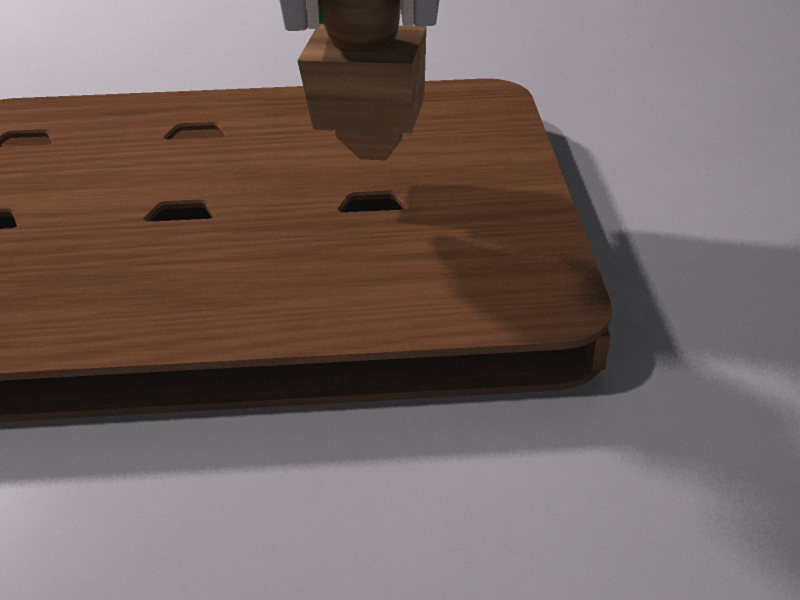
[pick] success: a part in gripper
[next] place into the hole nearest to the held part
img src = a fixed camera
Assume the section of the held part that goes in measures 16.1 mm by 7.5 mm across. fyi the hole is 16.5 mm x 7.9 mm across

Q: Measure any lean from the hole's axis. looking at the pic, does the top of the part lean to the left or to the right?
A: left
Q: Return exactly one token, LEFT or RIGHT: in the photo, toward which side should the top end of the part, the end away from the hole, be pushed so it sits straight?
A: RIGHT
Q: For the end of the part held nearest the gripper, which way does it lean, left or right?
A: left
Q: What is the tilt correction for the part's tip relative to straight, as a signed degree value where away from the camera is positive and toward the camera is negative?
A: -1.6°
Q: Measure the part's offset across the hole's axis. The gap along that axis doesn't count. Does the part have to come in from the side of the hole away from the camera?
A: No
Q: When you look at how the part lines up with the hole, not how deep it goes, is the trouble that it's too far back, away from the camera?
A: No
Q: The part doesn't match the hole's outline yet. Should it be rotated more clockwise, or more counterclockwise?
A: It should be rotated more counterclockwise.
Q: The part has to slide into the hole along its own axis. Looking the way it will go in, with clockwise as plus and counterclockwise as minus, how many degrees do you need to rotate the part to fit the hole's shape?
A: -14.7°
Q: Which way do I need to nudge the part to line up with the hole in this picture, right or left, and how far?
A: Left, 1 mm
